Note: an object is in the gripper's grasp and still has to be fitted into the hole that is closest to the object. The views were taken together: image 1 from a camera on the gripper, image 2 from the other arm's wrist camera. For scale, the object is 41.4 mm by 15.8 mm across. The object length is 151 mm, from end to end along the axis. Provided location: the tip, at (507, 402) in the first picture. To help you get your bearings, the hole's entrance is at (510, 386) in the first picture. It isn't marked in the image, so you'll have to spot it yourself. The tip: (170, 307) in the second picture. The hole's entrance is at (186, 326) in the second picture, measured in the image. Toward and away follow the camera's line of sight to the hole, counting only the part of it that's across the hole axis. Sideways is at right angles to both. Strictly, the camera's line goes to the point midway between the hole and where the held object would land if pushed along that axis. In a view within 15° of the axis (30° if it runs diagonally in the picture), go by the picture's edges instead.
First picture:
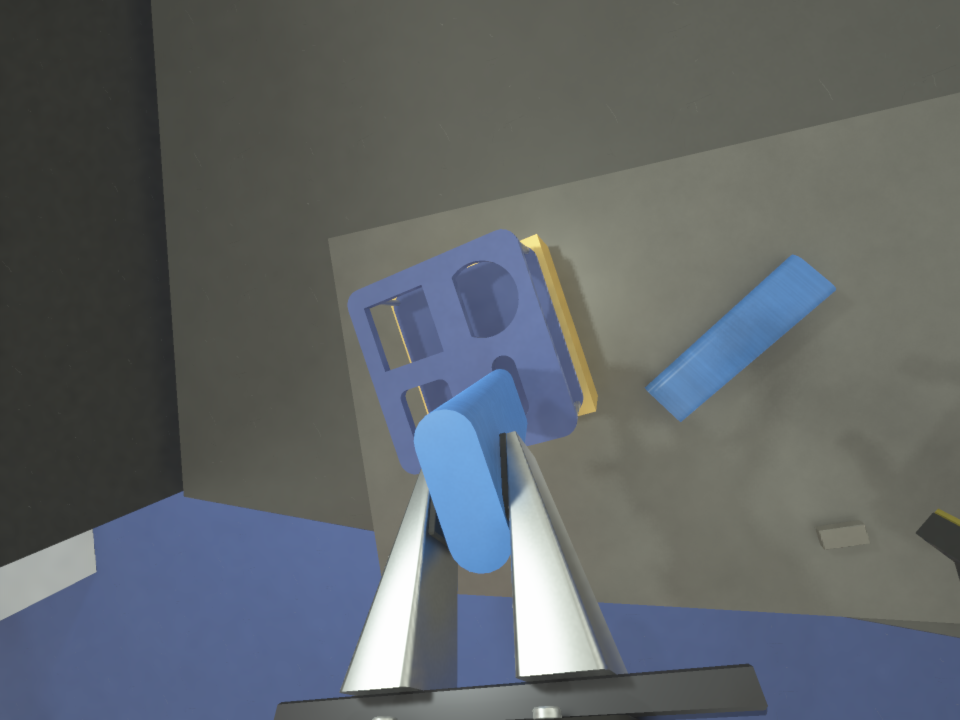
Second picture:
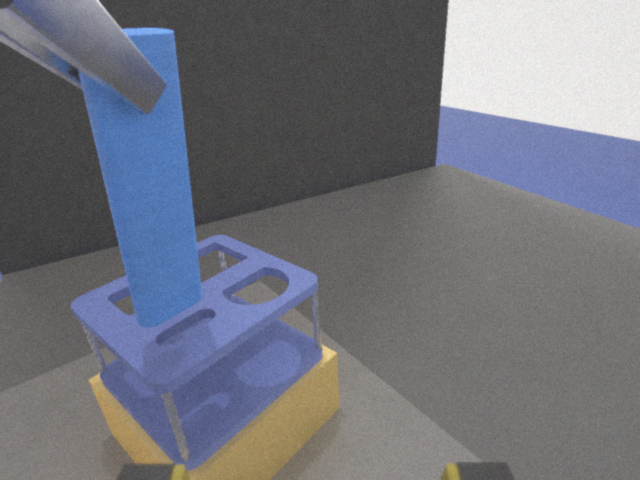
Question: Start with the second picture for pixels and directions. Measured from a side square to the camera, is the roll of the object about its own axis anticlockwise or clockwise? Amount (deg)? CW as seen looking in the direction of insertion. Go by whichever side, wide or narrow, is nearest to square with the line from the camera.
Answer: Anticlockwise, 27°

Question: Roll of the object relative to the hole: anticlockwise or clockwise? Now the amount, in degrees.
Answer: 0°

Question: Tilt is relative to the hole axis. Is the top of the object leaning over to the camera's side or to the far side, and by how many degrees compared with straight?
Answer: To the camera's side, 9 degrees.

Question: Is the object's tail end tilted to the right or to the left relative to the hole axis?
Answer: Right

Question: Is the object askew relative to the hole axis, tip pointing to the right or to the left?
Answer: Left

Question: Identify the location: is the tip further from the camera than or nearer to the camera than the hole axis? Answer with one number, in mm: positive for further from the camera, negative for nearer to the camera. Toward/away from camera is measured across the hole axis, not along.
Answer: -3

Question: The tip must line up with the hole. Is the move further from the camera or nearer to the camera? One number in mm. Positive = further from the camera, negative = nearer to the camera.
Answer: 3
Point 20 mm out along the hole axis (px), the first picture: (502, 392)
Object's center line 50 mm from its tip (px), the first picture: (499, 417)
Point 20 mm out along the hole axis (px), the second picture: (180, 300)
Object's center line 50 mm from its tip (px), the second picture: (159, 239)
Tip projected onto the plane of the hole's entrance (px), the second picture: (177, 331)
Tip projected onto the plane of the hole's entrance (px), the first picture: (513, 396)
